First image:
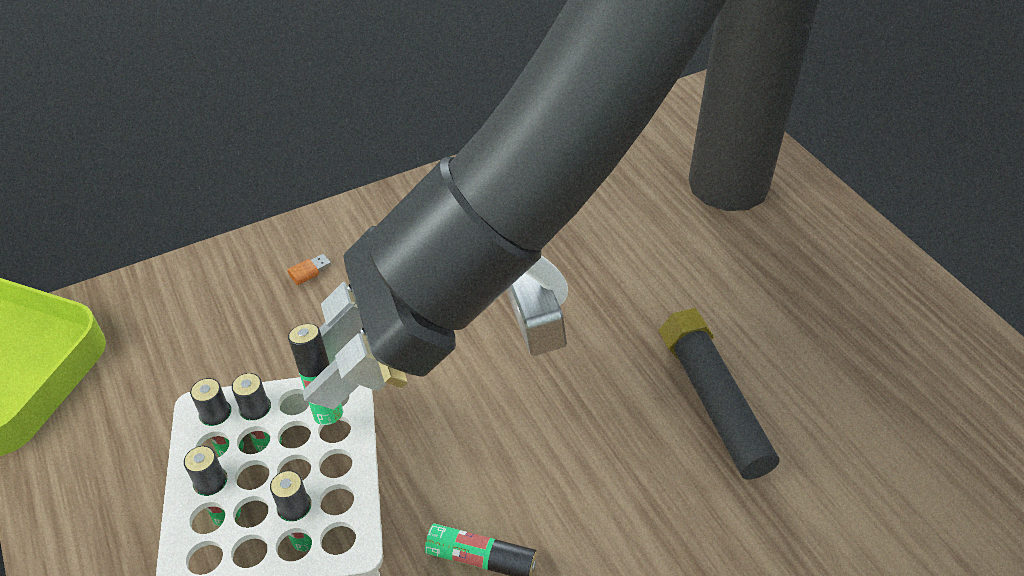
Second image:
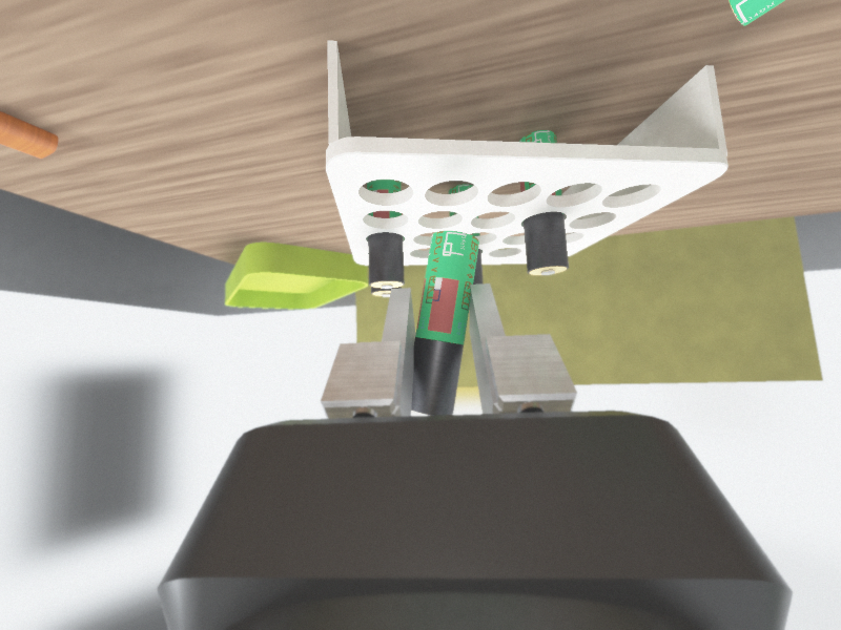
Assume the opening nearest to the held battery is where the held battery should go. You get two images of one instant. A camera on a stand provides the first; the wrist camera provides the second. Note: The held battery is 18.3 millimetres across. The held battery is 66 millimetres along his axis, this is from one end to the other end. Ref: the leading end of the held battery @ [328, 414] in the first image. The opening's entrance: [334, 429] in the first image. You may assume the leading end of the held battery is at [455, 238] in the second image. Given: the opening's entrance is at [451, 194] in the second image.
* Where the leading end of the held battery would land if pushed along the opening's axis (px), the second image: [453, 195]
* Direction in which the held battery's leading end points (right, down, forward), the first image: [0.10, 0.79, 0.60]
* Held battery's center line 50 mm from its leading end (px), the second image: [434, 369]
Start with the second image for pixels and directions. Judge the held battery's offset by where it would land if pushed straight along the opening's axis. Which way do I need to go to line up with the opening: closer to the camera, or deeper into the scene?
Closer to the camera.
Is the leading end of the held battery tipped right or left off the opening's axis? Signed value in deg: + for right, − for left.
12
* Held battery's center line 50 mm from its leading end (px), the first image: [309, 353]
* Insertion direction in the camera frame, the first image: [0.01, 0.67, 0.74]
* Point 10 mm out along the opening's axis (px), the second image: [452, 219]
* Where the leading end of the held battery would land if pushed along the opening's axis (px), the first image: [333, 430]
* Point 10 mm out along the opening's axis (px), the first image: [332, 420]
